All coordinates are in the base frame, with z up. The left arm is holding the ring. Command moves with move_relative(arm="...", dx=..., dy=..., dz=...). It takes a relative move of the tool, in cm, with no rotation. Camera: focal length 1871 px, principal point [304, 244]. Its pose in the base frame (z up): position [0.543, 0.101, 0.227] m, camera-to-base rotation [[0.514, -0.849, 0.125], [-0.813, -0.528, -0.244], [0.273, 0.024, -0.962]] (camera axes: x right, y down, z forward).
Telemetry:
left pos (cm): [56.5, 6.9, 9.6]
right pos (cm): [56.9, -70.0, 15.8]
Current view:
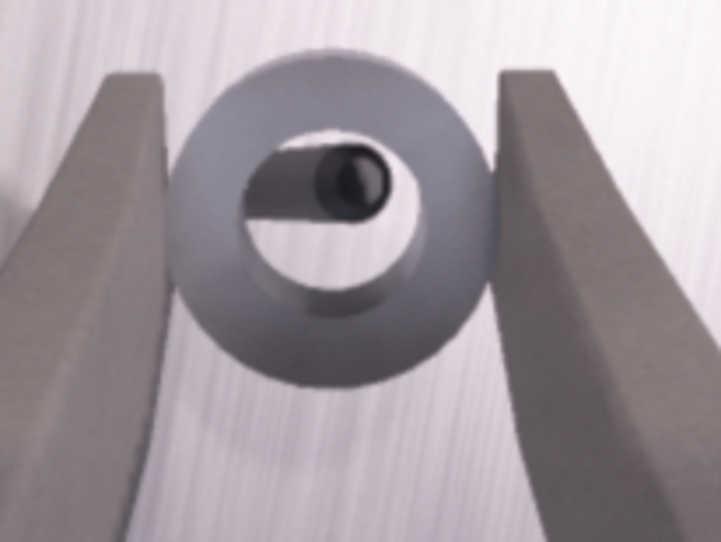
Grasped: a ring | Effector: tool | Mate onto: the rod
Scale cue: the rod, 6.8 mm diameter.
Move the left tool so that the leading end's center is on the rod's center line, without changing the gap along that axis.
move_relative(arm="left", dx=0.4, dy=-0.3, dz=0.0)
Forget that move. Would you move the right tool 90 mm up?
move_relative(arm="right", dx=0.0, dy=0.0, dz=9.0)
